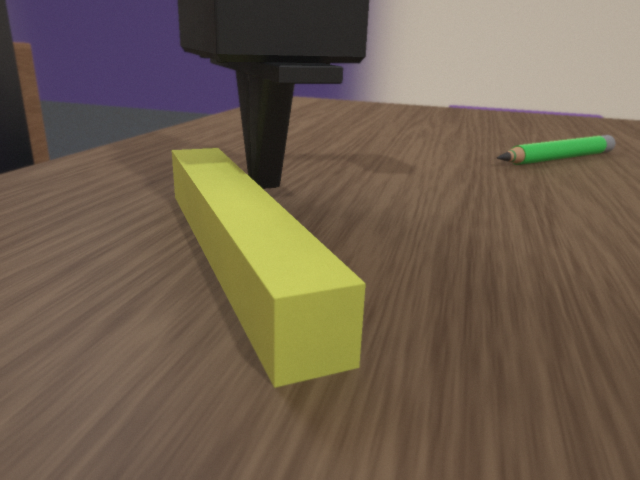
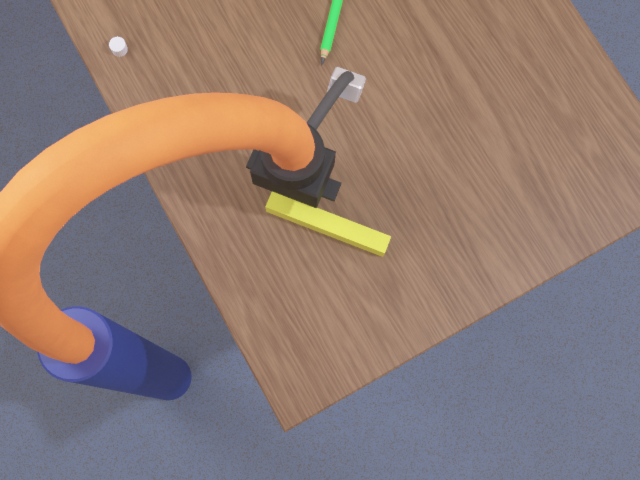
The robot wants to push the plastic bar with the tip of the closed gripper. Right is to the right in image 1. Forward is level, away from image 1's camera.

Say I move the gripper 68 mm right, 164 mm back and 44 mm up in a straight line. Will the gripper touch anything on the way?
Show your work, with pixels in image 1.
Path of the gripper's tip: [264, 186] to [596, 217]
Height above the table: 9 mm to 53 mm
Nothing is in the way.
Answer: No.
